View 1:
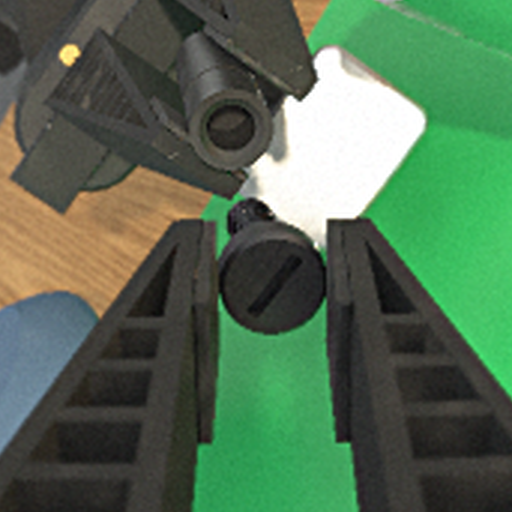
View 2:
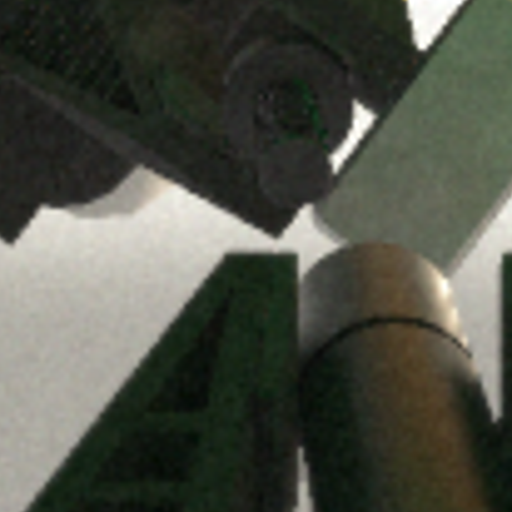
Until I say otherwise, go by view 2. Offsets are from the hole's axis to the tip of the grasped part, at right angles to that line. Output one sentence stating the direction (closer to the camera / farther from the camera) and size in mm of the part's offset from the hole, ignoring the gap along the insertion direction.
The part is 3.4 mm closer to the camera.
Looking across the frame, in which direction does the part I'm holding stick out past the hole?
To the left.
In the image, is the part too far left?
Yes
